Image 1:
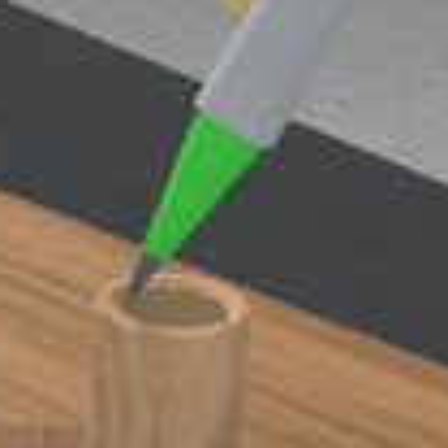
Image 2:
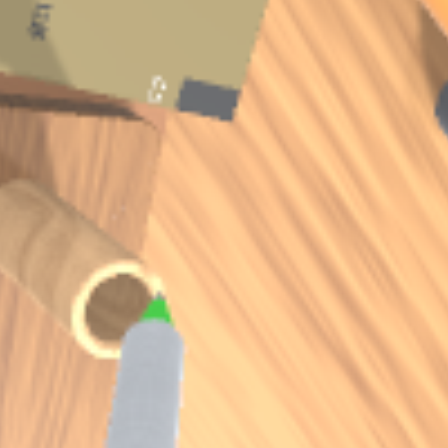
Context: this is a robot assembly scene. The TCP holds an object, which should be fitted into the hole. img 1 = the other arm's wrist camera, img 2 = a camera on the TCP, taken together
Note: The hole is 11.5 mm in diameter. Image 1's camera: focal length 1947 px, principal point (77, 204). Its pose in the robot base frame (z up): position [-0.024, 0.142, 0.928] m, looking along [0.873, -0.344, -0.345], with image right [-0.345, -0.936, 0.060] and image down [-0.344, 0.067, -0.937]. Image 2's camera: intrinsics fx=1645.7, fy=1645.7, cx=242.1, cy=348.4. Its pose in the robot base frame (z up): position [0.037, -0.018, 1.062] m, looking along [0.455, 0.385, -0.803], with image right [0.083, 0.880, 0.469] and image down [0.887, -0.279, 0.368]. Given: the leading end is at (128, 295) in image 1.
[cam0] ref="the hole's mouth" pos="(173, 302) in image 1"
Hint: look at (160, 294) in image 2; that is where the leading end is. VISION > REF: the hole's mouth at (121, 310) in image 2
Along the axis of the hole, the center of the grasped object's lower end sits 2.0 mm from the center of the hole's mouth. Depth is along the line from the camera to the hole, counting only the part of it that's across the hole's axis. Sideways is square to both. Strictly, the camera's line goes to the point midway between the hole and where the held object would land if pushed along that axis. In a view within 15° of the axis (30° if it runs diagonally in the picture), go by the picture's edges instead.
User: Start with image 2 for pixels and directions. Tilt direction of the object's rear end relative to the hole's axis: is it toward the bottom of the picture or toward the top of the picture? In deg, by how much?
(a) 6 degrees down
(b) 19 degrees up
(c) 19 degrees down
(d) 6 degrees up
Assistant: c

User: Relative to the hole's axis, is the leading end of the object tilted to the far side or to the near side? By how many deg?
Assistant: 21 degrees to the far side

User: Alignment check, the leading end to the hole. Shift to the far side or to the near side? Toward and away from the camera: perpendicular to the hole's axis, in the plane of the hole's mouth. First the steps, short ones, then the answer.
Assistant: Image 2: leading end at (160, 294), hole at (121, 310)
Image 1: leading end at (128, 295), hole at (173, 302)
Let g be the gap along the axis, d the offset away from image 2's camera, and s the offset downward in image 2
s ≈ -5.7 mm
In image 2 it looks 2.9 mm out along the axis: 0.54 g + 0.84 d + 0.02 s = 2.9
In image 1 it looks 0.3 mm out along the axis: 0.92 g + 0.17 d + 0.35 s = 0.3
Solving: g = 2.1 mm, d = 2.3 mm
Final answer: near side
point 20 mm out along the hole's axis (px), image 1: (189, 115)
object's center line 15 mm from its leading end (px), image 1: (206, 169)
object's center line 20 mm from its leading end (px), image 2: (153, 347)
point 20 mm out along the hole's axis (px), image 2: (178, 359)
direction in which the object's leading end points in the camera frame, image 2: [0.00, -0.41, 0.91]
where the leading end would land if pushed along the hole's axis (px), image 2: (154, 289)
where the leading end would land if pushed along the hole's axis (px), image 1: (127, 313)

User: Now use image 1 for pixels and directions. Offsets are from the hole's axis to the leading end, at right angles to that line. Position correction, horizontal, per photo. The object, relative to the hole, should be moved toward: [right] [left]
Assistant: Right
